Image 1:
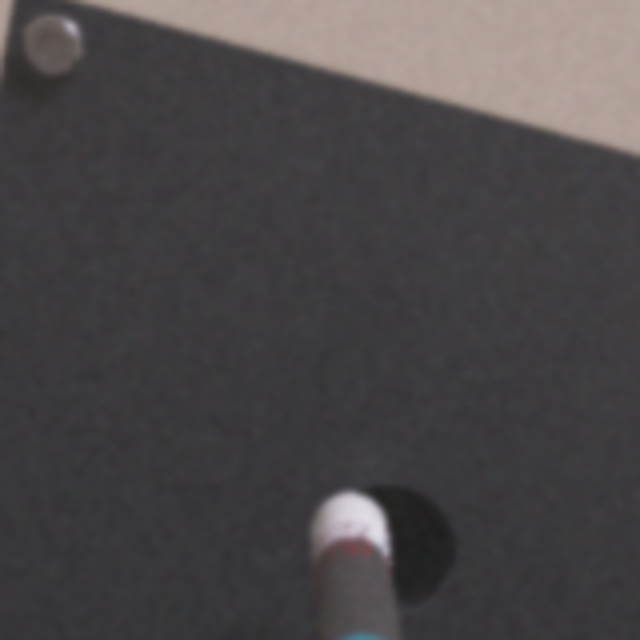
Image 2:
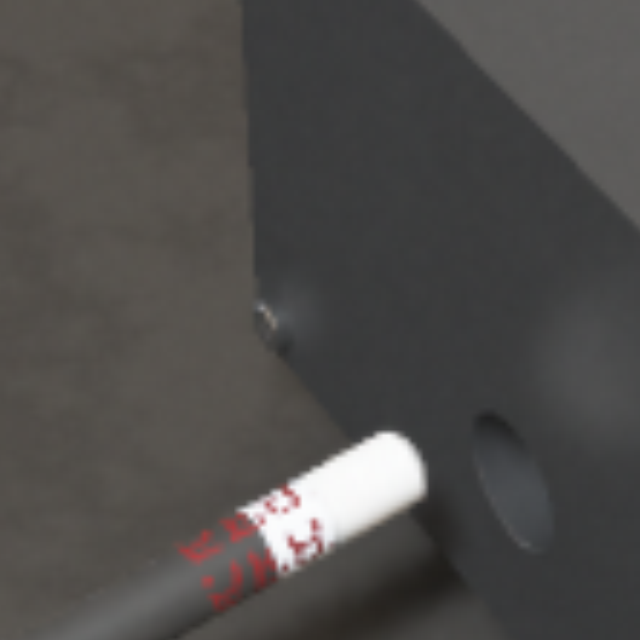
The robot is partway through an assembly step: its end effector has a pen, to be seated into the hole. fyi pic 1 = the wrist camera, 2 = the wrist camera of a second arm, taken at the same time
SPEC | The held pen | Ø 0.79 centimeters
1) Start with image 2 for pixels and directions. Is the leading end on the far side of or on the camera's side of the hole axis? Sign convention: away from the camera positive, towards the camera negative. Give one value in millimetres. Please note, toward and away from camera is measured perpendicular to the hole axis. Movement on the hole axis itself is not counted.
1.3

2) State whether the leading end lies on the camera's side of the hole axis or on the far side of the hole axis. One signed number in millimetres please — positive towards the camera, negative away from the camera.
-1.3

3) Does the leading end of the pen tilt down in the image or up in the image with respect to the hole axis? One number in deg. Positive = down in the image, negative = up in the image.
-5.3

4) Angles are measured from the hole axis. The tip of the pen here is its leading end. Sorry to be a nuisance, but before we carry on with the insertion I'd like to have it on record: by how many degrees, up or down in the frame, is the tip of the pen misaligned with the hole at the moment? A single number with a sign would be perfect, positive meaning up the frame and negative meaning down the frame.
+5.3°
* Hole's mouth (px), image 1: (389, 550)
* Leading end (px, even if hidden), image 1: (348, 527)
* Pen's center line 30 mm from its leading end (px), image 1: (354, 602)
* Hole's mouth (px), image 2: (511, 481)
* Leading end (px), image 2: (410, 461)
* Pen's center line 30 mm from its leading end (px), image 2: (155, 604)
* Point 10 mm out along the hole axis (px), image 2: (427, 519)
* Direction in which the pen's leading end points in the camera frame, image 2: [0.78, -0.43, 0.45]
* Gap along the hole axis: 8.7 mm
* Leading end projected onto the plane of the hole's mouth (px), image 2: (483, 429)
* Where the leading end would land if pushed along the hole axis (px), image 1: (350, 515)
